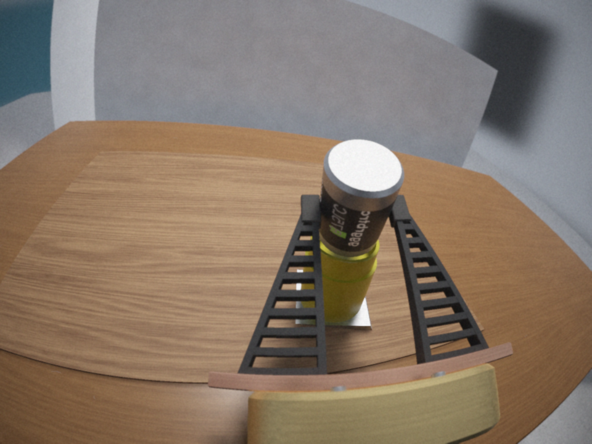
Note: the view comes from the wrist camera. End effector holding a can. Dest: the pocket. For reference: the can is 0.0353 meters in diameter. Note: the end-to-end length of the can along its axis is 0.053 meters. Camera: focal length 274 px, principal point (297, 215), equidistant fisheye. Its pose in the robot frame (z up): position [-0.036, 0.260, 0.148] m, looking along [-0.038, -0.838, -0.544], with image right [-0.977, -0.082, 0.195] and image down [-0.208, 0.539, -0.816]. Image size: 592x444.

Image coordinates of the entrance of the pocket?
(345, 238)

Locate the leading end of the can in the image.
(347, 231)

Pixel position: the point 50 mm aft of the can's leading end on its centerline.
(364, 167)

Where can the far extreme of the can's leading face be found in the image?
(352, 210)

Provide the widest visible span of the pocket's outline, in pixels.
63 px

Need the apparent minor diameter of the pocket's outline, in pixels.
38 px

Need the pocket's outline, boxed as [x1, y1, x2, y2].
[314, 220, 376, 259]

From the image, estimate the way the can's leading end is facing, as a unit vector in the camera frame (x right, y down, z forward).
[0.00, 0.59, 0.81]

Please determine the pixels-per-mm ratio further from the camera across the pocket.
1.0

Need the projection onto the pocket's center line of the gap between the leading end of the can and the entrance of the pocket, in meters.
0.0057 m

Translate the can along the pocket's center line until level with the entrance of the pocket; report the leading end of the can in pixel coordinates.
(345, 239)

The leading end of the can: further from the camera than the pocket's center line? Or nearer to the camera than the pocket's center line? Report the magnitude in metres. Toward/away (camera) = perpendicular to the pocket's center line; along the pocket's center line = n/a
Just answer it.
nearer, 0.0007 m

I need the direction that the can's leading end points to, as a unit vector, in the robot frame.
[-0.15, -0.36, -0.92]

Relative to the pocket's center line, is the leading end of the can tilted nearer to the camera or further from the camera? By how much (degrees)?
further, 21°

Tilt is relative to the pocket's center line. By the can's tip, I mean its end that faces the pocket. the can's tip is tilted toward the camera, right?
no

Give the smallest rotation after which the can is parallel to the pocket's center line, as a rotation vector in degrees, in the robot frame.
[20, -3, -2]
